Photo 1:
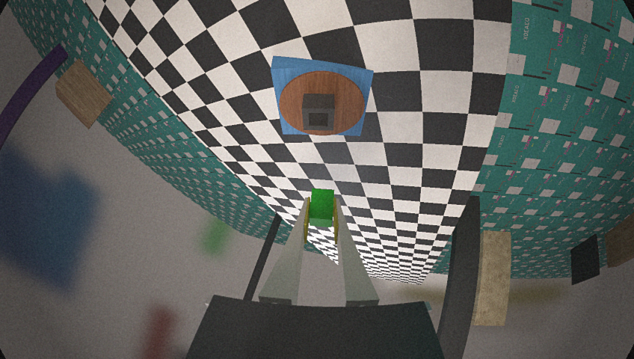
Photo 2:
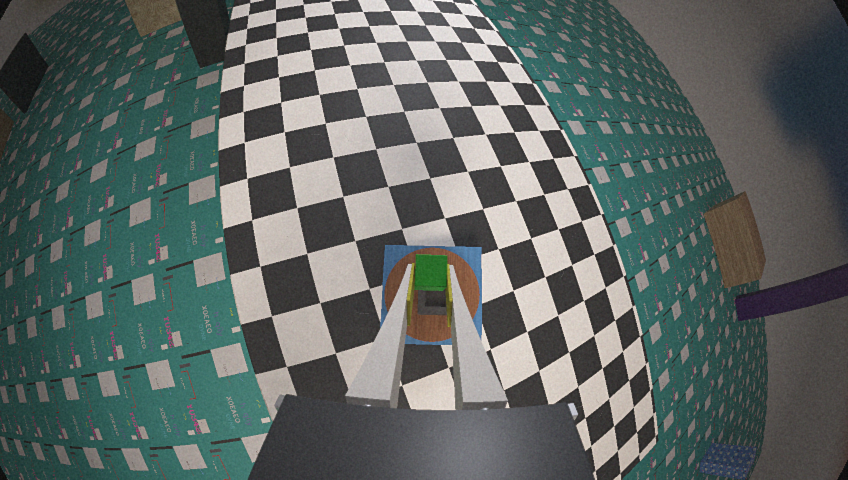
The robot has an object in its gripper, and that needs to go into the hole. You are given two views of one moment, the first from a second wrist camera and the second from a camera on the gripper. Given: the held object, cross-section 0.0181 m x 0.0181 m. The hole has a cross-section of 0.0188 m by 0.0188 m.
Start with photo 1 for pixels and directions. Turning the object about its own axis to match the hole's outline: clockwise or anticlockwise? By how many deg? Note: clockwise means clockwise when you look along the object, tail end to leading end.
0°
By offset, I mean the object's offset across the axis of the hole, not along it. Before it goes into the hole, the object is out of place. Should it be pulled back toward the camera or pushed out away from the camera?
Pulled back
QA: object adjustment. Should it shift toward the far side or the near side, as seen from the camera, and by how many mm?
Near side, 3.5 mm
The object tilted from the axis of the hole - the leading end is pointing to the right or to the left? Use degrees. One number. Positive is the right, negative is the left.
3
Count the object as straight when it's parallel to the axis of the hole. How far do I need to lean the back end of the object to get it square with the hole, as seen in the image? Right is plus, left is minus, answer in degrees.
3°
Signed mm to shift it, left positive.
6.4 mm
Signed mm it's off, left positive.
-6.4 mm
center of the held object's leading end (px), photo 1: [323, 193]
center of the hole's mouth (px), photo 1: [318, 119]
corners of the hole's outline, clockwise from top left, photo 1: [308, 113], [327, 113], [327, 126], [309, 125]
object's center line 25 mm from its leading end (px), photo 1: [320, 221]
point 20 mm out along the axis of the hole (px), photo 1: [317, 134]
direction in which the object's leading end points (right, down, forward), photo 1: [0.09, -0.85, 0.52]
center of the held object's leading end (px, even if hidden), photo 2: [428, 276]
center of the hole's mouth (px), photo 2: [435, 296]
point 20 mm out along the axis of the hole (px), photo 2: [436, 293]
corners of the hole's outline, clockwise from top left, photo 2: [425, 285], [446, 286], [445, 306], [425, 306]
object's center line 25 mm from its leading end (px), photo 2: [431, 270]
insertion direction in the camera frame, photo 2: [0.02, 0.29, 0.96]
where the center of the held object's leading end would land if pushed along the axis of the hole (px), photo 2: [428, 292]
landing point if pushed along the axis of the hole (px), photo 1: [324, 122]
